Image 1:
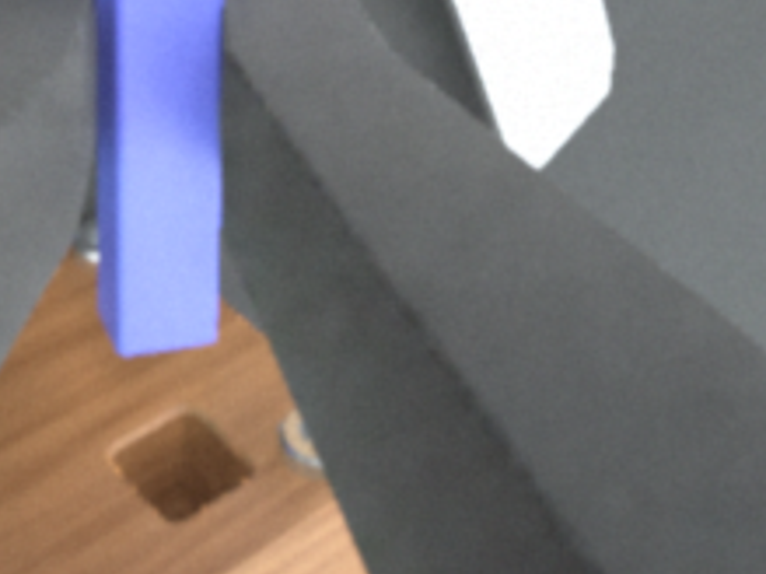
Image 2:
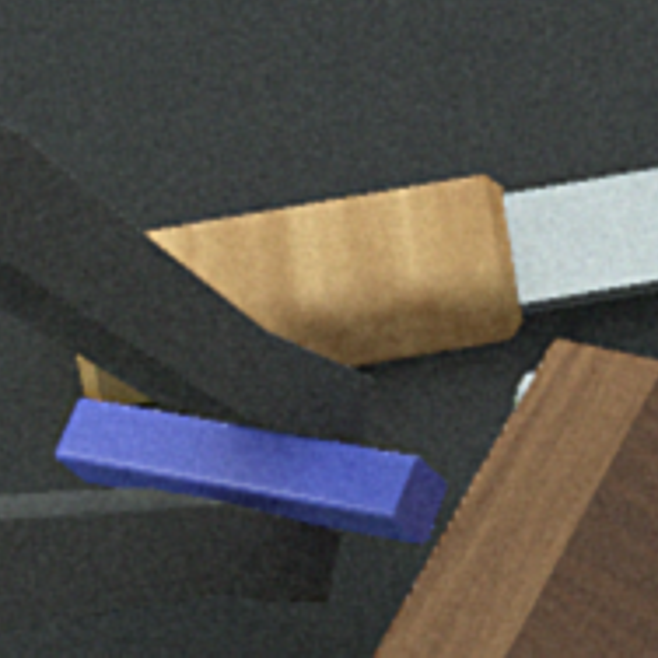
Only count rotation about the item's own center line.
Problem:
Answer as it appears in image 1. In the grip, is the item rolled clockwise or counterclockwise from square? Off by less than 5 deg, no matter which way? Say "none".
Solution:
counterclockwise
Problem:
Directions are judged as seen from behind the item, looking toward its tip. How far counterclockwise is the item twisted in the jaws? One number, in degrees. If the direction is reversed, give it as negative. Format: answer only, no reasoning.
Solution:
17
